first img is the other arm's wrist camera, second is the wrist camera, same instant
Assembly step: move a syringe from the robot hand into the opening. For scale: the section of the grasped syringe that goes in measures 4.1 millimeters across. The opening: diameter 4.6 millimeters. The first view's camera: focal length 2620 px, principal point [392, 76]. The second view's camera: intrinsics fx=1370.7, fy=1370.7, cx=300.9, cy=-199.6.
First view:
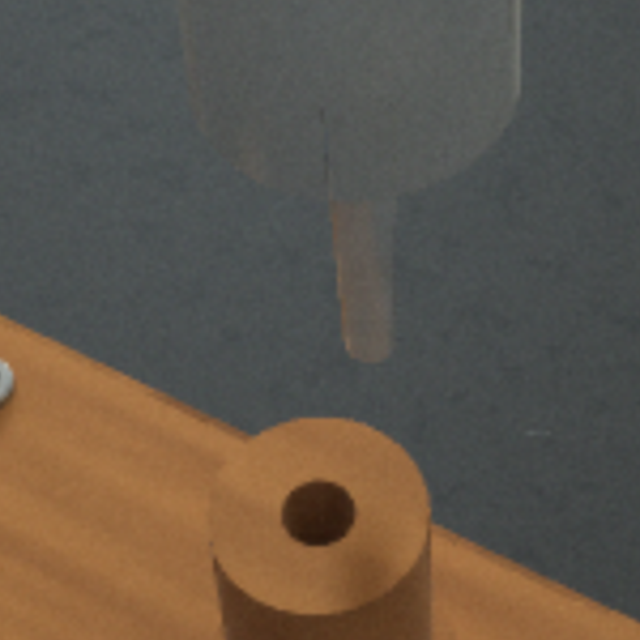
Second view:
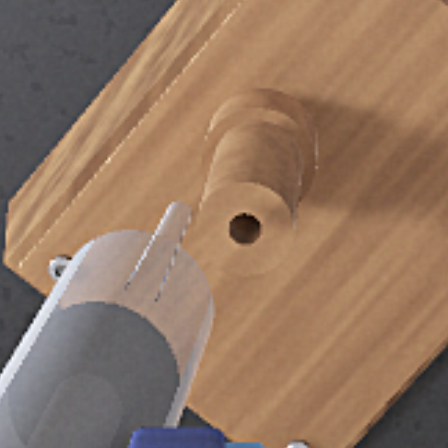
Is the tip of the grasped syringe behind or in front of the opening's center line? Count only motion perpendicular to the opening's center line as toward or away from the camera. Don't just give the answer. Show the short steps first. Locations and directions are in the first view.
The first view: tip at [371, 341], opening at [318, 513]
The second view: tip at [180, 212], opening at [244, 229]
Let g be the gap along the axis, d the offset away from the first view's camera, and s the offset to the right in the first view
s ≈ 4.0 mm
In the first view it looks 10.2 mm out along the axis: 0.49 g + 0.87 d - 0.02 s = 10.2
In the second view it looks -9.0 mm across the axis (right is positive): -1.0 d - 0.1 s = -9.0
Solving: g = 5.7 mm, d = 8.6 mm
Answer: Behind

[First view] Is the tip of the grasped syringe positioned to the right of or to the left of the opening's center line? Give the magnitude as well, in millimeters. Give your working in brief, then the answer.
Tip at [371, 341], opening at [318, 513]
Gap along the axis ≈ 5.6 mm
Pushed straight in, it lands at [373, 389]
Its miss has a component of 64.4 px to the right
Scale that way ≈ 15.96 px/mm
Offset = 64.4 / 15.96 = 4.0 mm
Answer: Right, 4.0 mm

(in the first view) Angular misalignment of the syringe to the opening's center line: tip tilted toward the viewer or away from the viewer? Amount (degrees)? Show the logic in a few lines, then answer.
If it were straight, the syringe would be seen about 33° from end-on
It's seen about 37° from end-on
Its rear end leans 37 - 33 = 4° away from the viewer, so its tip points toward the viewer
Answer: Toward, 4°
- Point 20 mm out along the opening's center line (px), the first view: [301, 334]
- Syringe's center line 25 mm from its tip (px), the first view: [354, 66]
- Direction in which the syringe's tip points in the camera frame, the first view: [0.03, 0.68, 0.73]
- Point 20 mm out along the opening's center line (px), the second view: [229, 303]
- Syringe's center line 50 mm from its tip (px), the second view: [73, 436]
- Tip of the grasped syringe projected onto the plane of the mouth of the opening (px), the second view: [185, 194]
